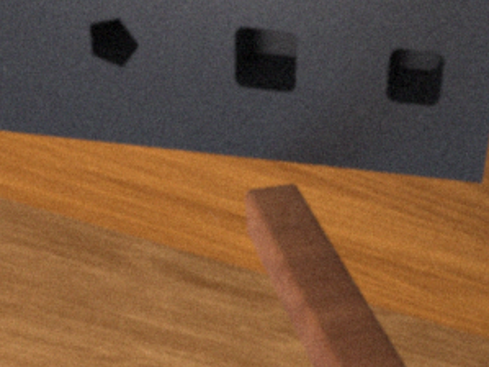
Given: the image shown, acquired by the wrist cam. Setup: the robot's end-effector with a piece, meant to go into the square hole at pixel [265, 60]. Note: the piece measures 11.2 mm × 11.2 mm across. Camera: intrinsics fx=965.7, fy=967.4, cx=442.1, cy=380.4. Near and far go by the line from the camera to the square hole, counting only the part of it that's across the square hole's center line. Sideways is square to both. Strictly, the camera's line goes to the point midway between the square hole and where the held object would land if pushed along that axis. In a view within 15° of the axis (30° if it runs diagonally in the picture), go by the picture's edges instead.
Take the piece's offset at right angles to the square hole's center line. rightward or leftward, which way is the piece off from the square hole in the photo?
rightward
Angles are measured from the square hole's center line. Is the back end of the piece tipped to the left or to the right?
right
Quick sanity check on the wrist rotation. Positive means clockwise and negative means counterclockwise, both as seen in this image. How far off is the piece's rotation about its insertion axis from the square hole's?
-4.0°
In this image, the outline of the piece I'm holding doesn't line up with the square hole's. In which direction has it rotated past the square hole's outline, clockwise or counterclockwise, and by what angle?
Counterclockwise, 4.0°.
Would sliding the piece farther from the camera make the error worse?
Yes
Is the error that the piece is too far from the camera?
Yes
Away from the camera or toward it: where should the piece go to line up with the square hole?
Toward it
